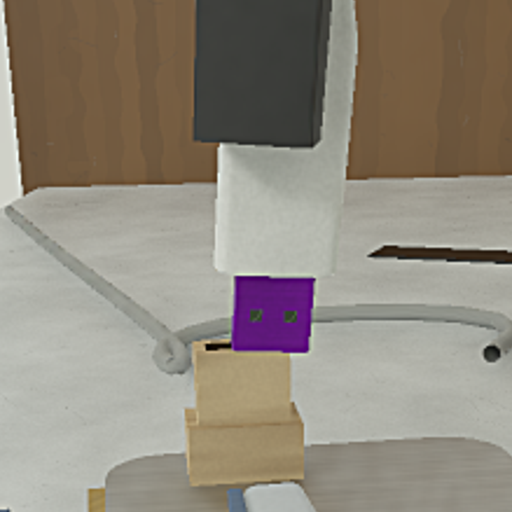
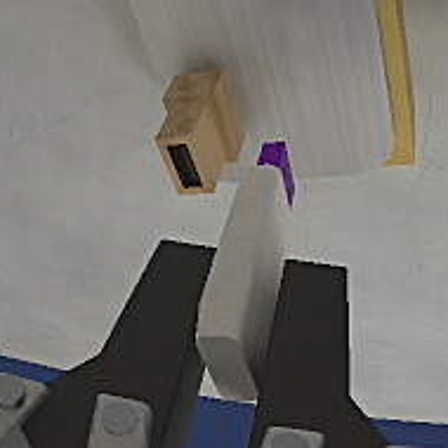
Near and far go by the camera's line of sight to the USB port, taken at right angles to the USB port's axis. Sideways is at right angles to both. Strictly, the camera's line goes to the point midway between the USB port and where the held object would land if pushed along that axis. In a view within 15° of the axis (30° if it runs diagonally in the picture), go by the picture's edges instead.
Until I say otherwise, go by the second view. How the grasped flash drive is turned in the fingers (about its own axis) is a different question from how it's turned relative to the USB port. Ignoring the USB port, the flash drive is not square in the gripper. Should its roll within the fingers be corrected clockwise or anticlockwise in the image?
Clockwise
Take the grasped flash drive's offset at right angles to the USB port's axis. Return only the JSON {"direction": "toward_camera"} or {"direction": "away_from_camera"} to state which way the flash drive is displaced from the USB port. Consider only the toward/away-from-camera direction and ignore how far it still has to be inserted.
{"direction": "toward_camera"}
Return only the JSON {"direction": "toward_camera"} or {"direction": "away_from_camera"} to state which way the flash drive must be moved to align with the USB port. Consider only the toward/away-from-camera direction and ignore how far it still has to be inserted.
{"direction": "away_from_camera"}
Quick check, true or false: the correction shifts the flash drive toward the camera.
False
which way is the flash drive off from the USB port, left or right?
right
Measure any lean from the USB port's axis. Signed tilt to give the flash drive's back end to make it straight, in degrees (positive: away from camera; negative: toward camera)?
+5°
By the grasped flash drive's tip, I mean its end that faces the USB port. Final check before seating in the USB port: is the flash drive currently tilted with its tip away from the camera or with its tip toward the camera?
It is tilted with its tip 5° away from the camera.
